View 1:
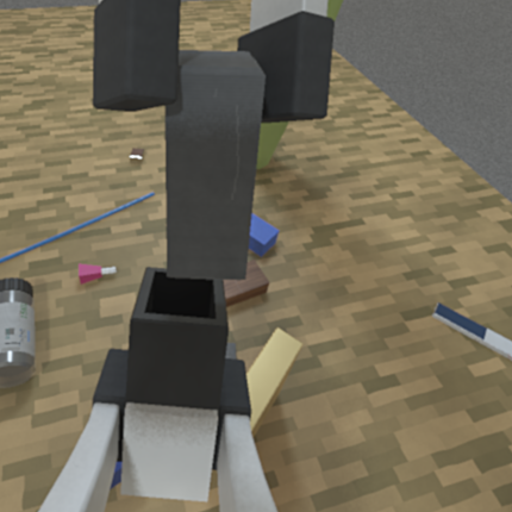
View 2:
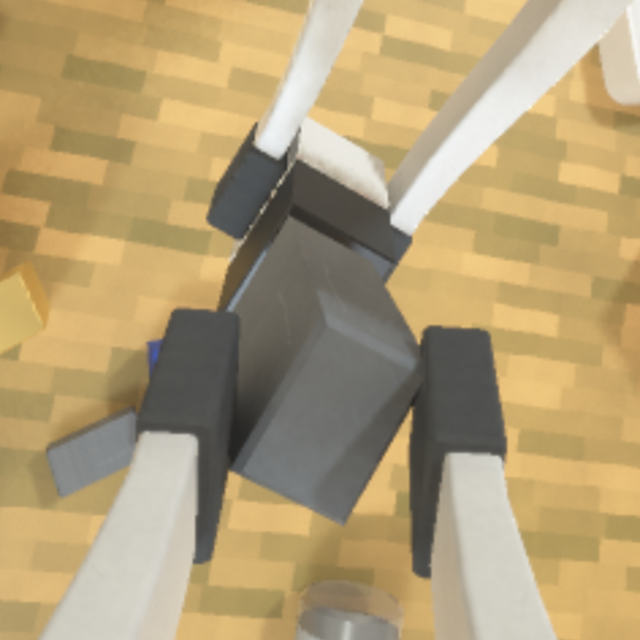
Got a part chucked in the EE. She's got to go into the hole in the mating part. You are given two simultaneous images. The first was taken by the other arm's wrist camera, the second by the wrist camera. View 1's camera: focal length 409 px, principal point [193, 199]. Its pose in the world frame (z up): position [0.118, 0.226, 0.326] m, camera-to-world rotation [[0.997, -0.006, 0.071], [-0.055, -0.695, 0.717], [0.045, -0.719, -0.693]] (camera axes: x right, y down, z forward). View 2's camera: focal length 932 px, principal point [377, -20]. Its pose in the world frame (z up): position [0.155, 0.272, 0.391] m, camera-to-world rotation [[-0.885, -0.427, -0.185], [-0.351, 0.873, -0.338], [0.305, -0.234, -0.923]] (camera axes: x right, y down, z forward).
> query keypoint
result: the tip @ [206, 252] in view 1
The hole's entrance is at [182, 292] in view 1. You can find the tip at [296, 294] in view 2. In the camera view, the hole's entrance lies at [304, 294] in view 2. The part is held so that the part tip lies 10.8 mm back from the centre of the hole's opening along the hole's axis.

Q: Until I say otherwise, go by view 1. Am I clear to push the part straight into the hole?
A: Not yet. Tilt the part's back end 3° right and 11° to the far side, pivoting on its tip. Shift the part 4 mm left and 5 mm to the far side. Then push it straight in.
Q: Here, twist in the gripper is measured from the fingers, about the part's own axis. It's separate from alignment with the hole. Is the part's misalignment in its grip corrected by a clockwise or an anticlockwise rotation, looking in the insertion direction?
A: Anticlockwise
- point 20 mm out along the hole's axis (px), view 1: [191, 193]
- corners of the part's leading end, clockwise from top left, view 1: [178, 229], [234, 231], [239, 280], [172, 277]
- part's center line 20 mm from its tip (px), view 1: [210, 144]
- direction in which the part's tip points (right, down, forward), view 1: [-0.02, 0.89, 0.45]
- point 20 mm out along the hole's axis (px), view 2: [297, 379]
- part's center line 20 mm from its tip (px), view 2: [316, 363]
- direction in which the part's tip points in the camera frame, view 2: [-0.20, -0.03, 0.98]
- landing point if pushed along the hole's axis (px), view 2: [299, 254]
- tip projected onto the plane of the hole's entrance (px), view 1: [200, 306]
